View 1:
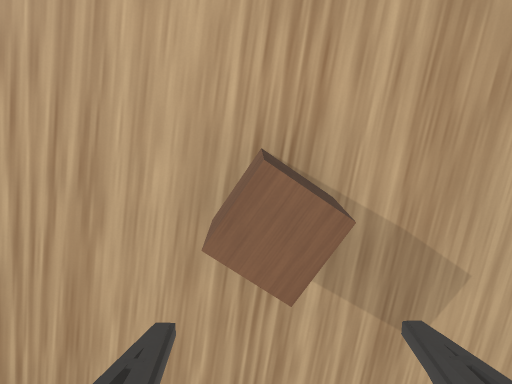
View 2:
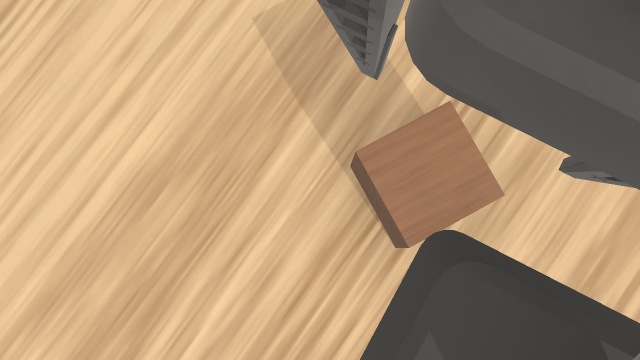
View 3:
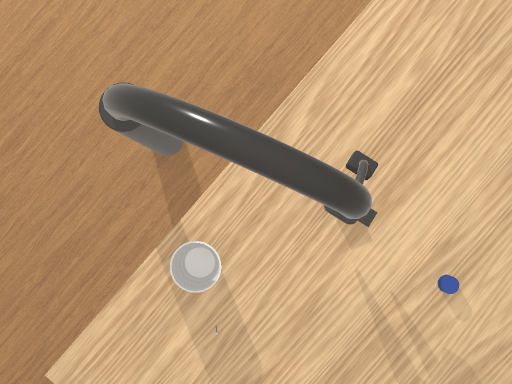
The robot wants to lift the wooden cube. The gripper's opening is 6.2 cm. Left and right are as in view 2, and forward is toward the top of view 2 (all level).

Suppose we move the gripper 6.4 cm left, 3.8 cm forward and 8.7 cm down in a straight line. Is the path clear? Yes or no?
No
